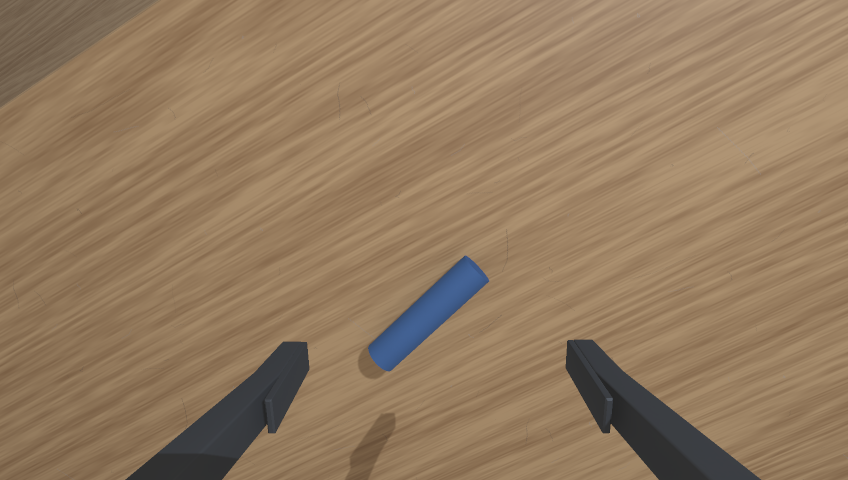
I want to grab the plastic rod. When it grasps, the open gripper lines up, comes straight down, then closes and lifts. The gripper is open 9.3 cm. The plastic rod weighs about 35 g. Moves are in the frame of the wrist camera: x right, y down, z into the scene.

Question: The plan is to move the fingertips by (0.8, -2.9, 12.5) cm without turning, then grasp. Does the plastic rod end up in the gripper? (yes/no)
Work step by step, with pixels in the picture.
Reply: Open fingertips: (372, 259) and (515, 258)
Their height above the table: 1.1 cm
Way in: clear.
The fingers overlap it by 1.2 cm from their tips.
They meet a corner or a slope.
That's too steep for friction to hold.
Answer: no

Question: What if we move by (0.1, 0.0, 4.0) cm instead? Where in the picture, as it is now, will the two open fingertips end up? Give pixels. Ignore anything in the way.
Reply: (335, 332) and (540, 330)

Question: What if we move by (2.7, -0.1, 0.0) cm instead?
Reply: (383, 352) and (642, 350)

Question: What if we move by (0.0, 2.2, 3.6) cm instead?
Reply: (330, 384) and (539, 383)

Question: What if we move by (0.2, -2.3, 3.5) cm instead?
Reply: (335, 283) and (545, 281)

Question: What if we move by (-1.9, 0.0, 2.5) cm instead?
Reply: (279, 339) and (500, 337)

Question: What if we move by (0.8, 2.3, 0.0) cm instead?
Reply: (331, 417) and (588, 416)

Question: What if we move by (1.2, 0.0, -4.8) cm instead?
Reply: (305, 406) and (679, 405)

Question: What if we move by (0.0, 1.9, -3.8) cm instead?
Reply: (271, 460) and (612, 461)
